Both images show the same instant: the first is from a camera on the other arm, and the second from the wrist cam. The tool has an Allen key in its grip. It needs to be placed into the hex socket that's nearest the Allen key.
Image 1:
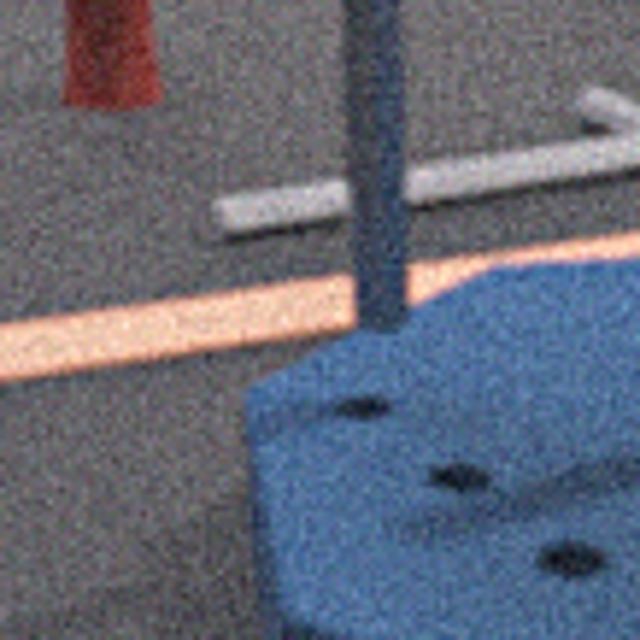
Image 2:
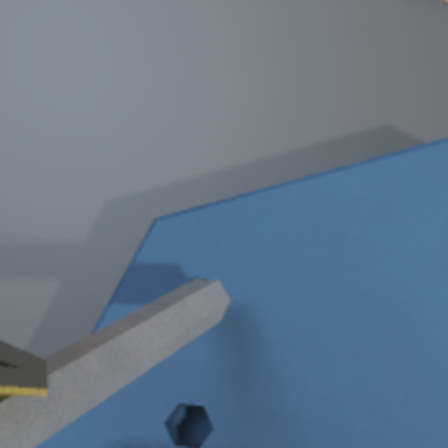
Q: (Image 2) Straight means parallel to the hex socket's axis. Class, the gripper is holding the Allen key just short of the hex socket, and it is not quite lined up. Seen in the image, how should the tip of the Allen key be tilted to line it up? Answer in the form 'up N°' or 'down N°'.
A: down 13°
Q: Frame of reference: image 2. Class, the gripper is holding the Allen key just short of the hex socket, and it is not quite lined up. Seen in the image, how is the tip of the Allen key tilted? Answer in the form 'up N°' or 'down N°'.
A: up 13°
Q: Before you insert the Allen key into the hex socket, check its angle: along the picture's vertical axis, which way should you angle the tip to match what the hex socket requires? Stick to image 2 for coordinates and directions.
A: Down
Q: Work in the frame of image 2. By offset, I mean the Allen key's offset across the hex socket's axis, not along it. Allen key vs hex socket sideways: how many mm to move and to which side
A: 2.3 mm, left
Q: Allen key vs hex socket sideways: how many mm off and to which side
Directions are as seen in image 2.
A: 2.3 mm, right
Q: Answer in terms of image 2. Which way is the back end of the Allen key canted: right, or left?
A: It's canted left.
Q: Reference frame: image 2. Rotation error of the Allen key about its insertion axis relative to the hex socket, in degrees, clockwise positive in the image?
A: -6
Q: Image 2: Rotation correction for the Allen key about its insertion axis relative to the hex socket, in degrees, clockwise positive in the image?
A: +6
